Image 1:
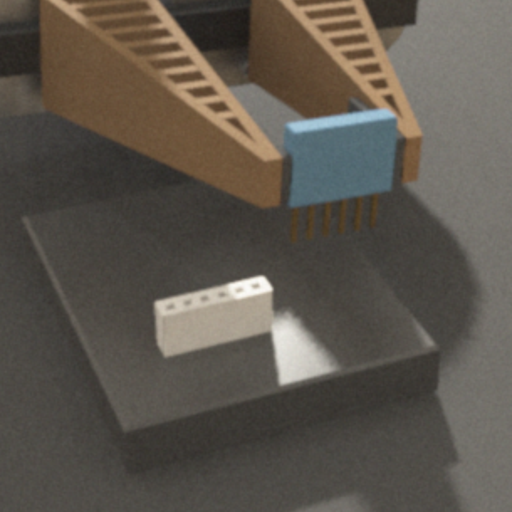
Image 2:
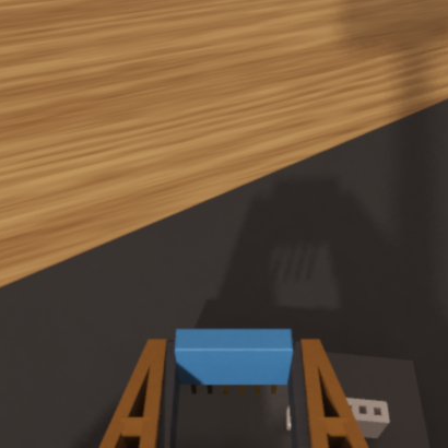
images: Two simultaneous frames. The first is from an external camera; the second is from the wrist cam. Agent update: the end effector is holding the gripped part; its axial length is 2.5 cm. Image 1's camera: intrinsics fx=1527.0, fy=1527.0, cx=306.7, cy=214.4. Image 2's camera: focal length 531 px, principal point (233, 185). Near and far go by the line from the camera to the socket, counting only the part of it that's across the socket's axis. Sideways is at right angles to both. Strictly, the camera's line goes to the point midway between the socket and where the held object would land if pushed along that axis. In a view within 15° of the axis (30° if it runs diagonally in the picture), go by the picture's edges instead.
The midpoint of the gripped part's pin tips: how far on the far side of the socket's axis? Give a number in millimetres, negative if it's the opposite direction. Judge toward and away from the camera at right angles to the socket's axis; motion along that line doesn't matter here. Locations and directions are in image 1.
10.7

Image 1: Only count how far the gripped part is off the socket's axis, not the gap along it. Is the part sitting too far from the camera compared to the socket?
Yes

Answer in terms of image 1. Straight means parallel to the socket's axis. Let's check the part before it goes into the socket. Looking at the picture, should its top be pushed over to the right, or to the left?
Left

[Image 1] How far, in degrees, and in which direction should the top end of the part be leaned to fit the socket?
4° to the left

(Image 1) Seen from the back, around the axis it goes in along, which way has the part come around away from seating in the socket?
Counterclockwise

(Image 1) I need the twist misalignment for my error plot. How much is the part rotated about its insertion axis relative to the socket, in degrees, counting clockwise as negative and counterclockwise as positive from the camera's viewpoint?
3°

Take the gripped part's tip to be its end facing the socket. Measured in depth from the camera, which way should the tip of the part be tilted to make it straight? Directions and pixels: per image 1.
Away from the camera

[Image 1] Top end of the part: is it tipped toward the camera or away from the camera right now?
away

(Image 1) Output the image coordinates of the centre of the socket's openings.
(213, 296)

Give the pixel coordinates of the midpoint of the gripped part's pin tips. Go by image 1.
(332, 234)

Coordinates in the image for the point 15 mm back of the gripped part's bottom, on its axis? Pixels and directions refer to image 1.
(338, 166)

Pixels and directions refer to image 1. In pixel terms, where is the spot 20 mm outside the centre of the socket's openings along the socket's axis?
(209, 208)

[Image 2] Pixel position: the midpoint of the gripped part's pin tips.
(233, 391)

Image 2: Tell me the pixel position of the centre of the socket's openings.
(340, 407)

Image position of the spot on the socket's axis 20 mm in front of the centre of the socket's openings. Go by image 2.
(362, 368)

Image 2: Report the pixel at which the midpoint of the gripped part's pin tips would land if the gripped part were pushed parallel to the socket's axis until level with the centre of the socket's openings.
(231, 404)

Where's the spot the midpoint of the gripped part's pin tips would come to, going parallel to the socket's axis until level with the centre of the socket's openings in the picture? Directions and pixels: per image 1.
(332, 262)

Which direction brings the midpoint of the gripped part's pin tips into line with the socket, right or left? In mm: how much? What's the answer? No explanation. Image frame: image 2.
right, 23.5 mm

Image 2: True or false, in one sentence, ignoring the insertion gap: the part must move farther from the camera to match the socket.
True, it must move farther from the camera.
